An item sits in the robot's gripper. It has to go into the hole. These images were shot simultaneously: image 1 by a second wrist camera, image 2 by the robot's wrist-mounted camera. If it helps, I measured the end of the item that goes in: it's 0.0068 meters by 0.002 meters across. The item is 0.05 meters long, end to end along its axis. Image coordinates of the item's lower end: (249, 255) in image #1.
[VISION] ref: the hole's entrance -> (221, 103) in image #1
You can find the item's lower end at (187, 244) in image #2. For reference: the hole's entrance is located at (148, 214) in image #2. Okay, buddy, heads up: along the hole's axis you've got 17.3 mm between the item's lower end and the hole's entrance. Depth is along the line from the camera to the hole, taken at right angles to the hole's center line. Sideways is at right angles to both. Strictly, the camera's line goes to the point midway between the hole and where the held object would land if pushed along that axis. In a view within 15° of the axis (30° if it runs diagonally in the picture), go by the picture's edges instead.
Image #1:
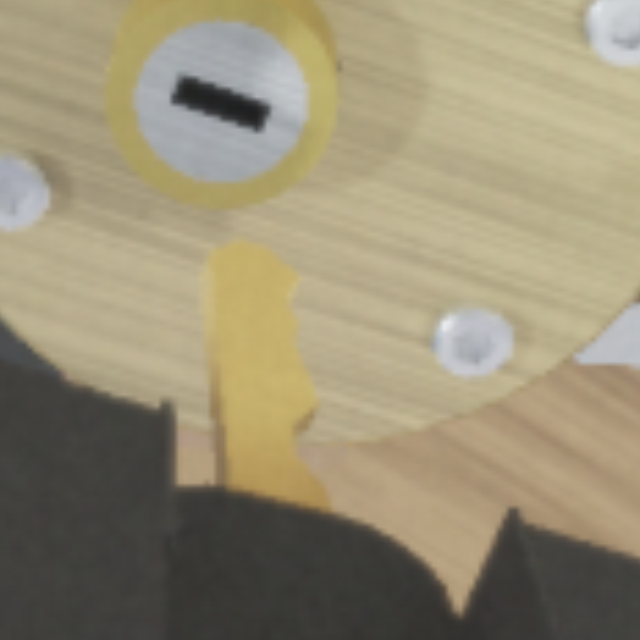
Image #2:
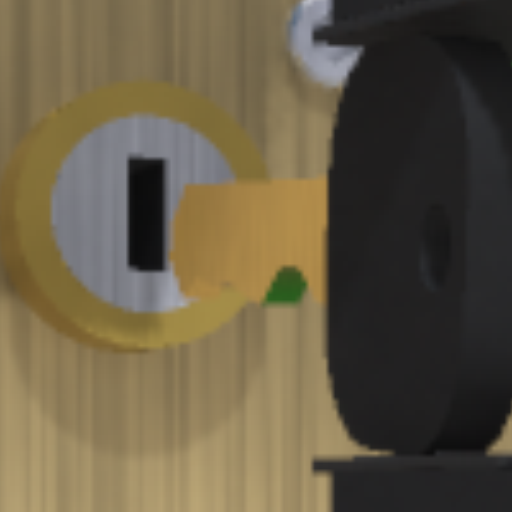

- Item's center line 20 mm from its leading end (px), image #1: (268, 419)
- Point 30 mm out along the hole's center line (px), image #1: (204, 307)
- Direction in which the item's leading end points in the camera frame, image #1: [-0.03, -0.66, 0.75]
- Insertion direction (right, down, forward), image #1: [0.06, -0.64, 0.76]
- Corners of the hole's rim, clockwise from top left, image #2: (129, 156), (167, 158), (167, 271), (129, 269)
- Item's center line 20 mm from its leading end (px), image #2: (290, 245)
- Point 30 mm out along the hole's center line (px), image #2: (286, 163)
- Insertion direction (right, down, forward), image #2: [-0.35, 0.00, 0.94]
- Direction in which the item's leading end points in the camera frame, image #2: [-0.36, -0.09, 0.93]
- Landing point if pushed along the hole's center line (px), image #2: (115, 266)
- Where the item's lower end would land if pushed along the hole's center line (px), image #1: (255, 143)

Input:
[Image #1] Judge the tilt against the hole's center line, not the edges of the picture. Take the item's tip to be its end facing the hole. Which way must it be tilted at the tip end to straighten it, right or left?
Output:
right

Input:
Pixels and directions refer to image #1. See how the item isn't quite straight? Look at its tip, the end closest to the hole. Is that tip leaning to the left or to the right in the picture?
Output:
Left

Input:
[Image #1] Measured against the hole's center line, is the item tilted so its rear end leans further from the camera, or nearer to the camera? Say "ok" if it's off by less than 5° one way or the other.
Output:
ok

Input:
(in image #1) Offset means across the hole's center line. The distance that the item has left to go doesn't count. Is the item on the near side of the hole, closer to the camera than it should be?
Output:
No

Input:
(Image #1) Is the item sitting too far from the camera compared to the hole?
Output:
Yes

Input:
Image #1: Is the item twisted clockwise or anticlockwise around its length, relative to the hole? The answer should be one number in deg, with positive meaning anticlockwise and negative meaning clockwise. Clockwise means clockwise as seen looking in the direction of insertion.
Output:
0

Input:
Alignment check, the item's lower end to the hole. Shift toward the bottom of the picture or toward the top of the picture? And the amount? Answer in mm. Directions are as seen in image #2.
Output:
2.5 mm up

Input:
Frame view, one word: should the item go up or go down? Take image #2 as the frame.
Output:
up

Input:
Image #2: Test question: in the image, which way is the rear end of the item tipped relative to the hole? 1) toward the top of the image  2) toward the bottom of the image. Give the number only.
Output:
2

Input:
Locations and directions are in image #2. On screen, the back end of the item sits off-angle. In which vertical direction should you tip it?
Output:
Up
